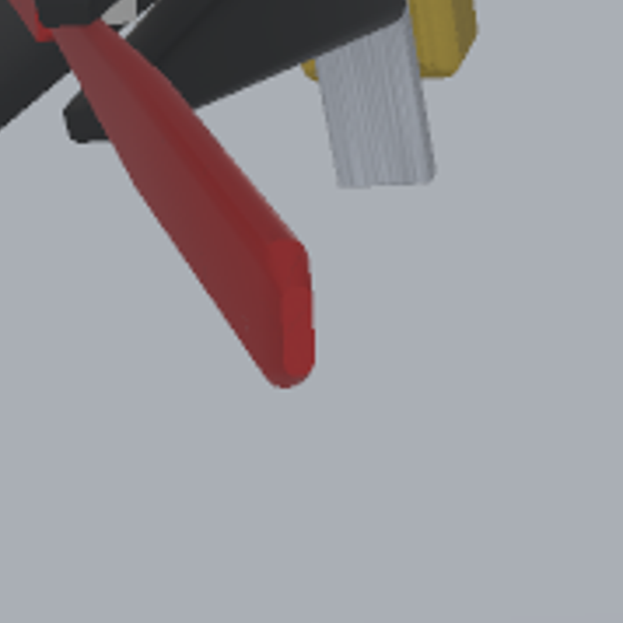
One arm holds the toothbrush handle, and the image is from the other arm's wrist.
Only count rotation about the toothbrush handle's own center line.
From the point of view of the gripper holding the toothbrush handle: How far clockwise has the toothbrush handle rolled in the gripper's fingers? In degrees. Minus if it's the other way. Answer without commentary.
-9
